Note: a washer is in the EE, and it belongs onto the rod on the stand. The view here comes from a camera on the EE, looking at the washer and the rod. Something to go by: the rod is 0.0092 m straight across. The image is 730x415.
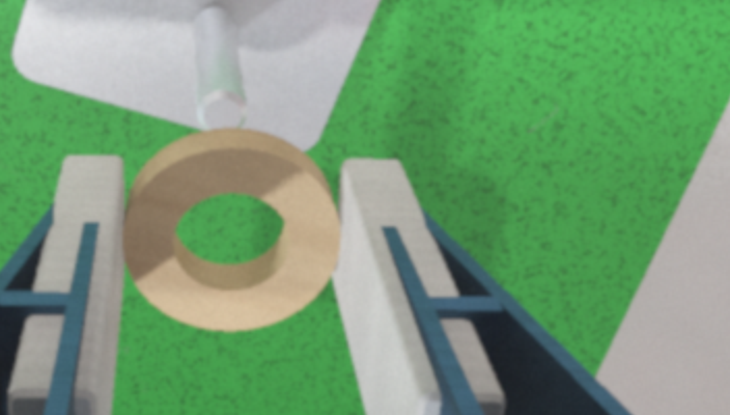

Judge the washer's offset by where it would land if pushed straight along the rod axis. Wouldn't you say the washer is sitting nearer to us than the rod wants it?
Yes

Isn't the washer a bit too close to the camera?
Yes
